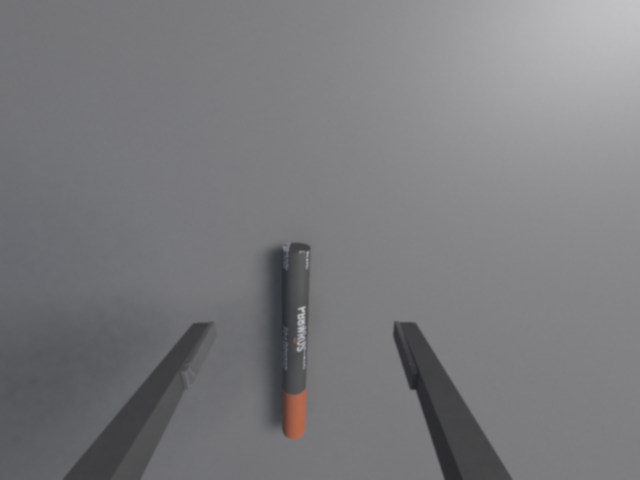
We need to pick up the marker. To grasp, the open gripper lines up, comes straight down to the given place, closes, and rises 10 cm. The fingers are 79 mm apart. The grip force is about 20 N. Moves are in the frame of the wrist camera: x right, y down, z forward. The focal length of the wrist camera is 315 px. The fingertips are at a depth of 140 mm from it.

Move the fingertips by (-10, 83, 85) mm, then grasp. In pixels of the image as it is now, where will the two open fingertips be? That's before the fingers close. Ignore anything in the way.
(241, 411) and (351, 411)

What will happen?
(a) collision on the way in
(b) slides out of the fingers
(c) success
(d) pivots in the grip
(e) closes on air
c

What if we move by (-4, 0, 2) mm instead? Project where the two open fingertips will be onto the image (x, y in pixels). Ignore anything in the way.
(208, 327) and (383, 327)

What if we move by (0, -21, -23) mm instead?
(195, 290) and (407, 289)

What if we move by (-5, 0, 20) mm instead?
(220, 317) and (374, 317)

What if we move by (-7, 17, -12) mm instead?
(188, 378) and (381, 378)
